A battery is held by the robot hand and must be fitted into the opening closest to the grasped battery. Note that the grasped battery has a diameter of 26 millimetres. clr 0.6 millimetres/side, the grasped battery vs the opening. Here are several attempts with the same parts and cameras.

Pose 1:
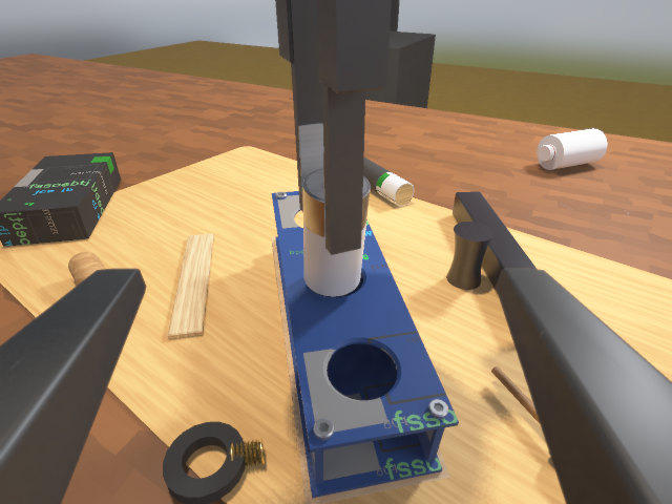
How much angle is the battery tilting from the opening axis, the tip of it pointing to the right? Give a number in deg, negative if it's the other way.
-1.5

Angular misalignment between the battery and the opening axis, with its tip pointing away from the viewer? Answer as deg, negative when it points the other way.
+3.9

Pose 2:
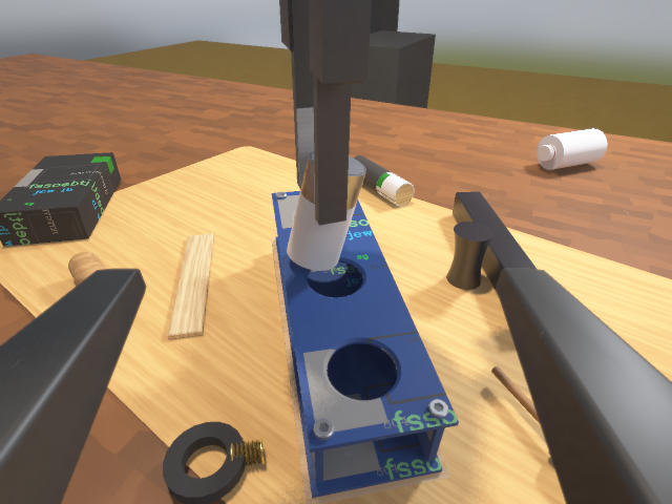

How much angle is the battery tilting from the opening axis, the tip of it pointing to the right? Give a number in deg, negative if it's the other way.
-13.7

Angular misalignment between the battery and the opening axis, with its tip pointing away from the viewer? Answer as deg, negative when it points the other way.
-4.7

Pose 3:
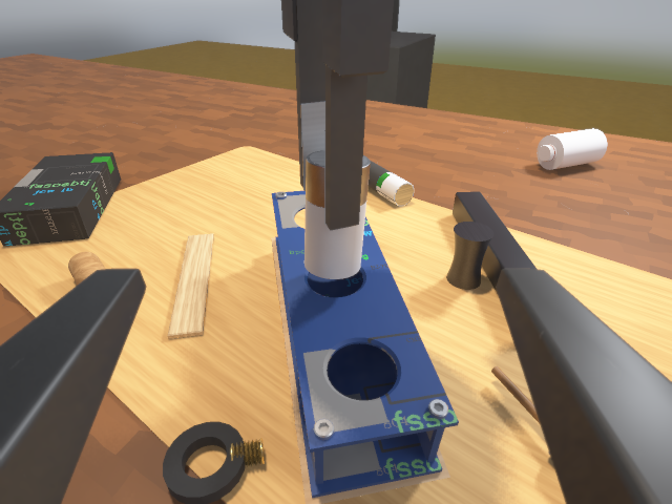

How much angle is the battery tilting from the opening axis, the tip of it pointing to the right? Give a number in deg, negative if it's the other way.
-2.1

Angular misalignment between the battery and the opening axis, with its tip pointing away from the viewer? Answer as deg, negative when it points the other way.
-8.4

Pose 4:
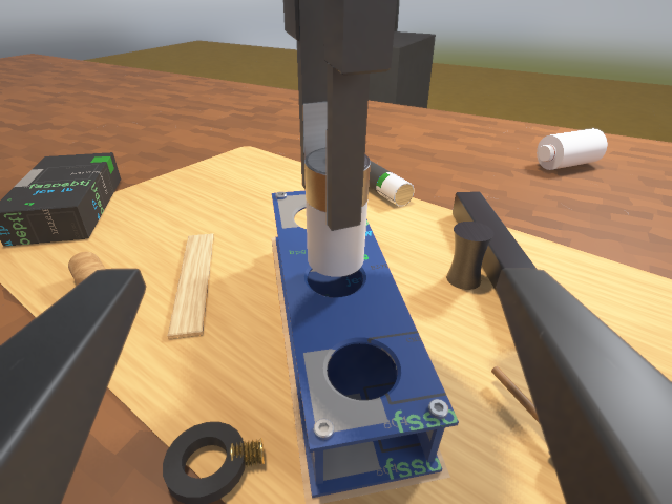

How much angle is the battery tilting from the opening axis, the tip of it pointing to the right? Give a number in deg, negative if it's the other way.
0.0

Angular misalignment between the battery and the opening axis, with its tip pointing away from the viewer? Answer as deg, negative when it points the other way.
0.0

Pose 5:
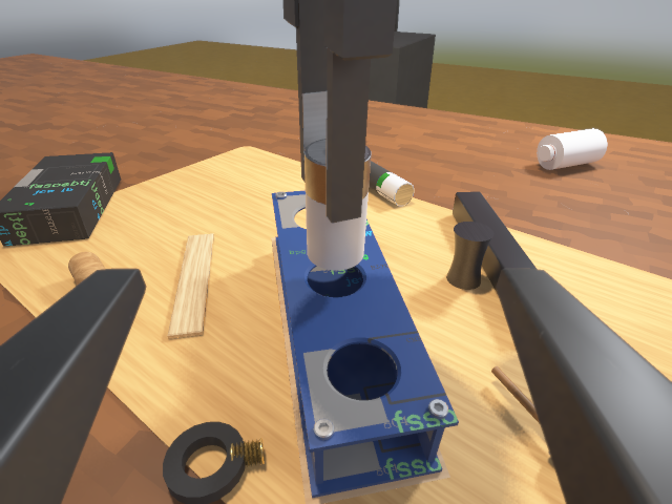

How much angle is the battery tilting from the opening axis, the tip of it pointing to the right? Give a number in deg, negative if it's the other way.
-0.2

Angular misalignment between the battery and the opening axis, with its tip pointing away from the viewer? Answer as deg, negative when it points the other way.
+0.5
